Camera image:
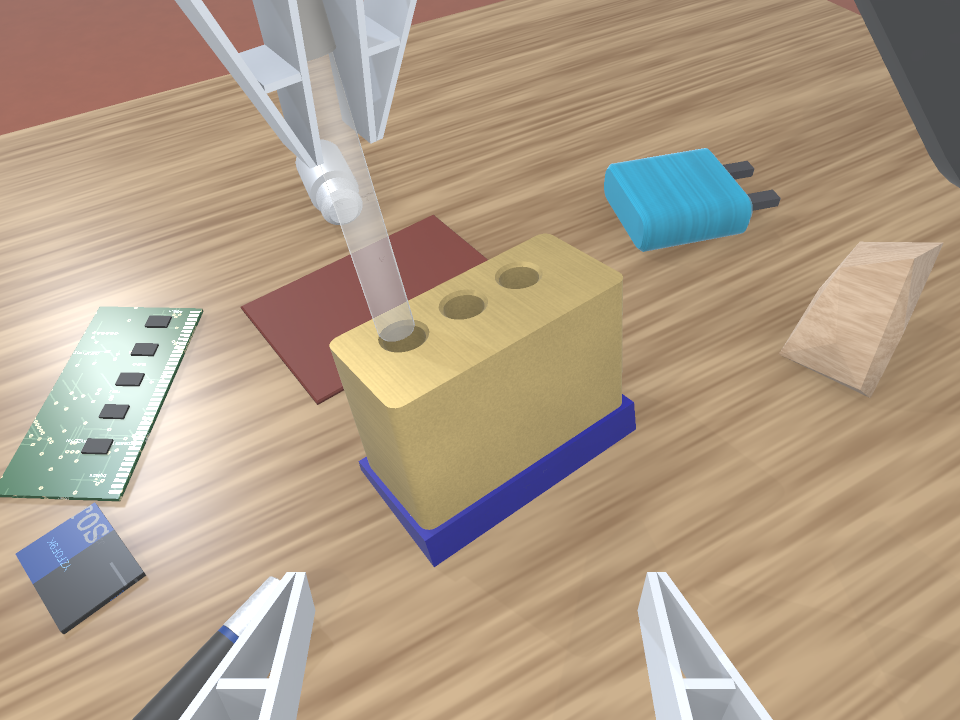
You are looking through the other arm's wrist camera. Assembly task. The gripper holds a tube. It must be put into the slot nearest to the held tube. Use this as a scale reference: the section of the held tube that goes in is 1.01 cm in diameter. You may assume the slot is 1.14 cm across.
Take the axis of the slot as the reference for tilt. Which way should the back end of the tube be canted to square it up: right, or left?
It should be canted right.
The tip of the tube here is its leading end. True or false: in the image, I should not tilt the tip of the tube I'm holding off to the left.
False
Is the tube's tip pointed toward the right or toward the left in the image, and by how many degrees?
Toward the right, 3°
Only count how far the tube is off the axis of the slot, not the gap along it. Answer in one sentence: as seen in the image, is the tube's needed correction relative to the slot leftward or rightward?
Its needed correction is rightward.
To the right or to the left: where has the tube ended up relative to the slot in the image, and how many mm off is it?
To the left, 1.4 mm
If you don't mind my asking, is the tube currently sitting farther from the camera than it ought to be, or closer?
farther
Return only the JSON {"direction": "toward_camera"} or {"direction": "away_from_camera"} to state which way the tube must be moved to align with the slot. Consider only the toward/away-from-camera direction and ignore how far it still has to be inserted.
{"direction": "toward_camera"}
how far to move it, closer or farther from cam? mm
closer, 1.9 mm
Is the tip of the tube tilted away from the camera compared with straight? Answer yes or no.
no
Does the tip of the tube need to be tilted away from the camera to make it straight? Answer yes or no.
yes
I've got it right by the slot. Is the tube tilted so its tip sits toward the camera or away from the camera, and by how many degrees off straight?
Tip toward the camera, 4°
